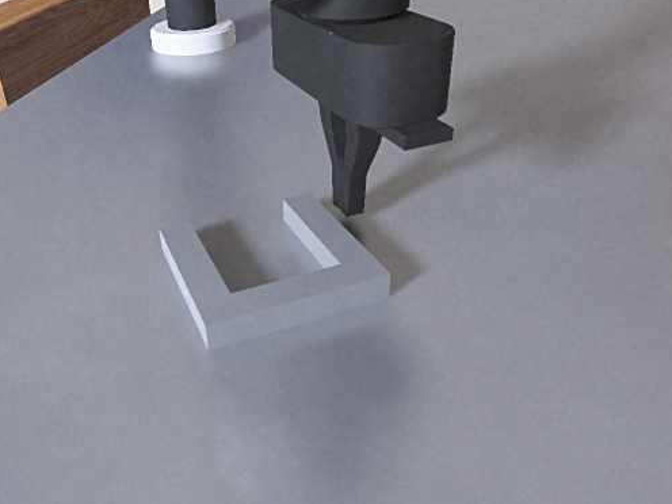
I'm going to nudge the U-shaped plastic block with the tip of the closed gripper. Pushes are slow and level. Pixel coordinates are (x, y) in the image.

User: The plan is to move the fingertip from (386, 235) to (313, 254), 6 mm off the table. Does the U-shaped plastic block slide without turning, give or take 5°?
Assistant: Yes
